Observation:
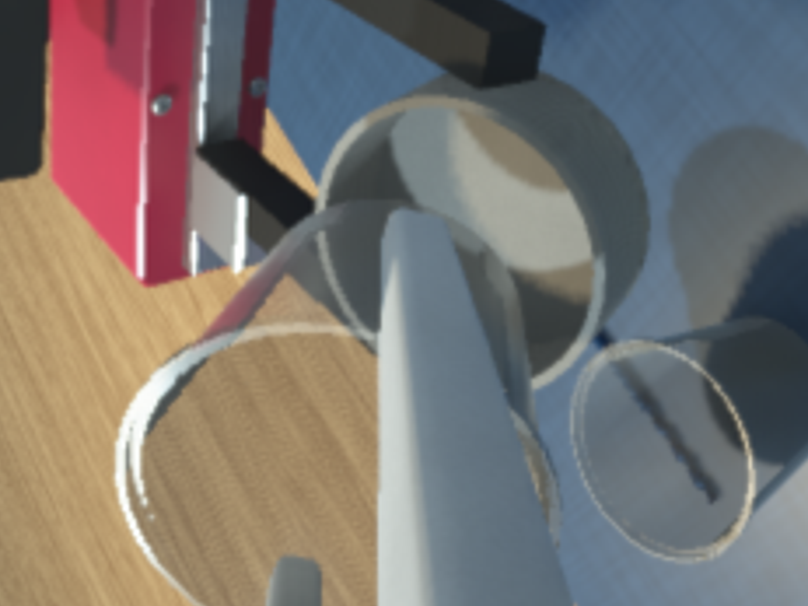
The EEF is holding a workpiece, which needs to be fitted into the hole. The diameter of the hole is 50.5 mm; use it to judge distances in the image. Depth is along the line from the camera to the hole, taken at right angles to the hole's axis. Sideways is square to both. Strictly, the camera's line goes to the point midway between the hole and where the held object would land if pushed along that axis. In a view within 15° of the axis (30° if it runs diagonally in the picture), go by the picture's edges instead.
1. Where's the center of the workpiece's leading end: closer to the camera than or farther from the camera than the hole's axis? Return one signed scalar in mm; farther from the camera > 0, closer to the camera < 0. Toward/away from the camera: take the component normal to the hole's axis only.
3.3
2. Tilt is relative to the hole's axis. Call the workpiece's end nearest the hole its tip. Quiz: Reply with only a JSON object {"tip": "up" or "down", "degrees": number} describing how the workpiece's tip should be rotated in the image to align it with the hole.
{"tip": "down", "degrees": 18}
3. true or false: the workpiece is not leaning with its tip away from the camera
false
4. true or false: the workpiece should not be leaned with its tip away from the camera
true
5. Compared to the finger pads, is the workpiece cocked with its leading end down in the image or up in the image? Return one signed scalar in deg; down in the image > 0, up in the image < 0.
-2
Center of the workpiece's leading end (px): [388, 319]
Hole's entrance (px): [451, 253]
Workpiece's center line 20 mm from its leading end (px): [366, 394]
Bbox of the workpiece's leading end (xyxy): [259, 199, 521, 425]
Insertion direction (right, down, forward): [0.53, -0.33, 0.78]
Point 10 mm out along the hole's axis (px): [423, 276]
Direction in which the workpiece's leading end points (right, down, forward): [0.19, -0.45, 0.88]
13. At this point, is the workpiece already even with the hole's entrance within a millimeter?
No
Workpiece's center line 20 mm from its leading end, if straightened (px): [317, 376]
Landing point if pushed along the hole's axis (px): [446, 271]
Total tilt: 22°
